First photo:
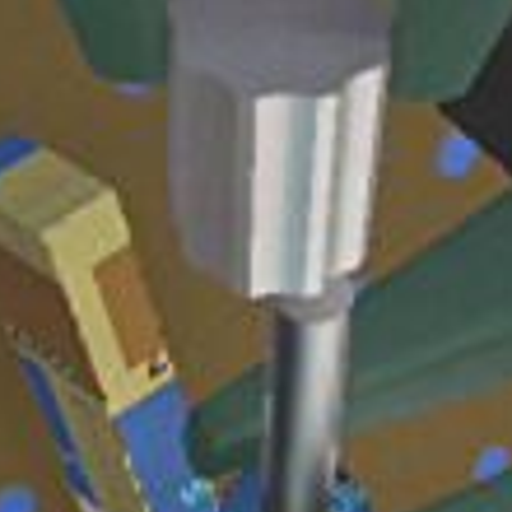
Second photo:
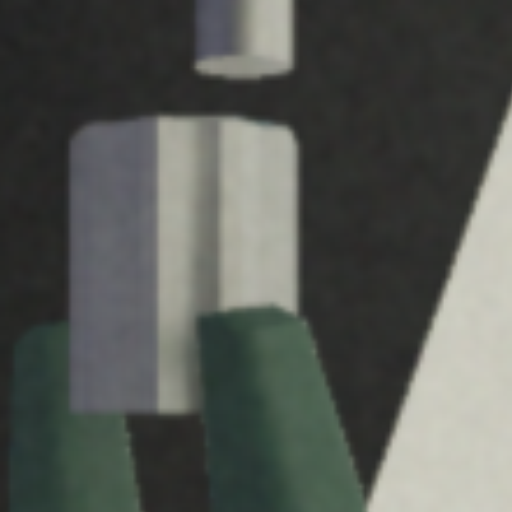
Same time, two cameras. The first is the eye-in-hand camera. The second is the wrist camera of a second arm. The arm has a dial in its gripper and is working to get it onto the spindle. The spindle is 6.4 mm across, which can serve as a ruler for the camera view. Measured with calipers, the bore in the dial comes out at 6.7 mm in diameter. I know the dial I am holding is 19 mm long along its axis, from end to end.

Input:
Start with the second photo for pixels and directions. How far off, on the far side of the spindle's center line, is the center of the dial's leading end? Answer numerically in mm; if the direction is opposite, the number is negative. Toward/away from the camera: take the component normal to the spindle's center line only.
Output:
1

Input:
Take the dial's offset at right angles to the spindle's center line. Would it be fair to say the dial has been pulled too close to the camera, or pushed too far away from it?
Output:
pushed

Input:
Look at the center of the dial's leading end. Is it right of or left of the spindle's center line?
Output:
Left
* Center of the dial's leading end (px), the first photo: (272, 226)
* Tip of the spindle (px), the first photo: (312, 291)
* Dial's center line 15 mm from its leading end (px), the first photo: (280, 65)
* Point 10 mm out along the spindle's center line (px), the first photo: (320, 195)
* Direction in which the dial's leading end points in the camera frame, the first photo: [-0.05, 0.48, 0.87]
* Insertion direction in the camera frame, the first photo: [-0.05, 0.48, 0.87]
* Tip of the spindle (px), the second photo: (242, 66)
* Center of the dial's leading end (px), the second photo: (184, 134)
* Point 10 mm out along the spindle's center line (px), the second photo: (242, 216)
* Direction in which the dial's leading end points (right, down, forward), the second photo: [0.00, -1.00, 0.00]
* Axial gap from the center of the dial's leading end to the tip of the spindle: 4 mm
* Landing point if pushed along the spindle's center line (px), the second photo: (184, 69)
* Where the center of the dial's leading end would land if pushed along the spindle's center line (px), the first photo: (270, 267)

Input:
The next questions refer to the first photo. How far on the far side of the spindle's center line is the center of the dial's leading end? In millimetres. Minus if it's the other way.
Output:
2

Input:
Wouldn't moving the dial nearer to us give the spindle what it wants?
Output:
Yes
